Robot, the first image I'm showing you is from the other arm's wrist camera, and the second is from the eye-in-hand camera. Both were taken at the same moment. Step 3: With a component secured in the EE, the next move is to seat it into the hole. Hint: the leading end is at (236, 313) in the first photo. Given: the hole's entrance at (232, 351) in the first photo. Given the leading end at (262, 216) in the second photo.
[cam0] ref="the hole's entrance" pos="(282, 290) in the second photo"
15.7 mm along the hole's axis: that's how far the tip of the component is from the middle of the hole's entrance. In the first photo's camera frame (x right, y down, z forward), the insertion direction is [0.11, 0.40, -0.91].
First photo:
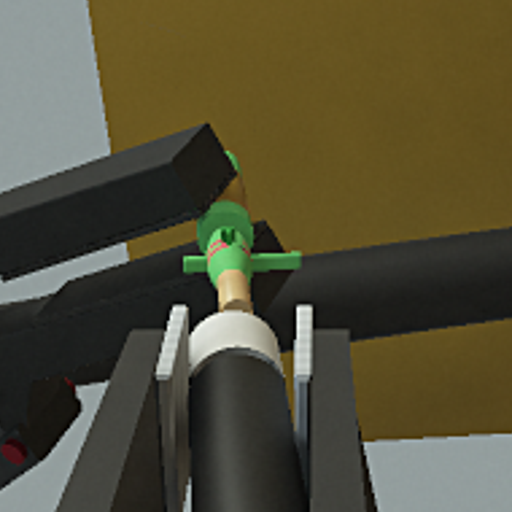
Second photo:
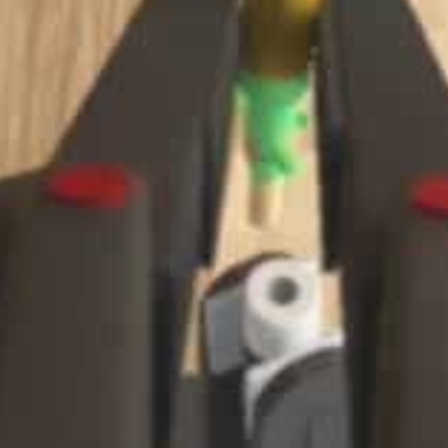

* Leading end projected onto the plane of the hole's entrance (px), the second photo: (259, 291)
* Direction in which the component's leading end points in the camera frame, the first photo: [0.12, 0.42, -0.90]
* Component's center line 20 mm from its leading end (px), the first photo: (227, 249)
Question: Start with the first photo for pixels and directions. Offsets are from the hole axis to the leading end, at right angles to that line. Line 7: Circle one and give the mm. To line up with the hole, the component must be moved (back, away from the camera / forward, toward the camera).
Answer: Forward, toward the camera, 3 mm
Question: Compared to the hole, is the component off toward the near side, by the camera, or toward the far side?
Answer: Toward the far side, 3 mm.
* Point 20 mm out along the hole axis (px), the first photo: (224, 279)
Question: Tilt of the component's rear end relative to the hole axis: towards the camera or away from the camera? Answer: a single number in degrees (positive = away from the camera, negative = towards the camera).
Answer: -1
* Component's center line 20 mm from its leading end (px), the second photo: (271, 105)
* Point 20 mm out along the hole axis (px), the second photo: (288, 194)
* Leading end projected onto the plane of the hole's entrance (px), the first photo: (244, 374)
